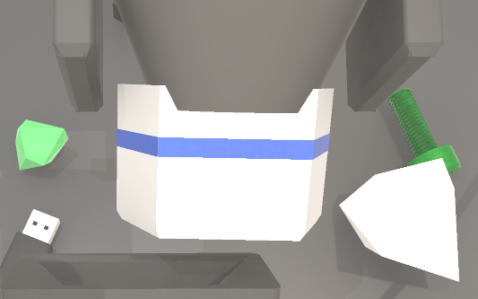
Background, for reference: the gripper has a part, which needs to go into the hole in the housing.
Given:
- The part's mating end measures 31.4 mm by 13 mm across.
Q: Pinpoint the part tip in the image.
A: (223, 229)
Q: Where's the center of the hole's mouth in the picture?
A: (140, 269)
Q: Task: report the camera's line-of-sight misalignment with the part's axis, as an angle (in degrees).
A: 77
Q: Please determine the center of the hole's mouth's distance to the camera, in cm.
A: 9.4 cm
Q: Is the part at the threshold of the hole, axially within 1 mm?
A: No
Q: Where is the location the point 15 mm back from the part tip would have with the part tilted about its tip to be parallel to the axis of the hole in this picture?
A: (227, 122)
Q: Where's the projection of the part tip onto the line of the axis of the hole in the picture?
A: (140, 229)
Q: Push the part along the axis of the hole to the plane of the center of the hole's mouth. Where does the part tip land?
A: (222, 269)
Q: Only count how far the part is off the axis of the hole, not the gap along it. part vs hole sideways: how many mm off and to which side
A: 12.0 mm, right
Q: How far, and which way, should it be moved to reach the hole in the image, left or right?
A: 12.0 mm left
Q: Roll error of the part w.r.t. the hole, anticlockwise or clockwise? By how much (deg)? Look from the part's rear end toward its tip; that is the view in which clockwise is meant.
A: 0°
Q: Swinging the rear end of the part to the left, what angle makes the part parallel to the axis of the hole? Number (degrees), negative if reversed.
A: 1
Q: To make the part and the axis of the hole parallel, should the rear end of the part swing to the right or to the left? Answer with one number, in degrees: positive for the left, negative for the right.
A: 1
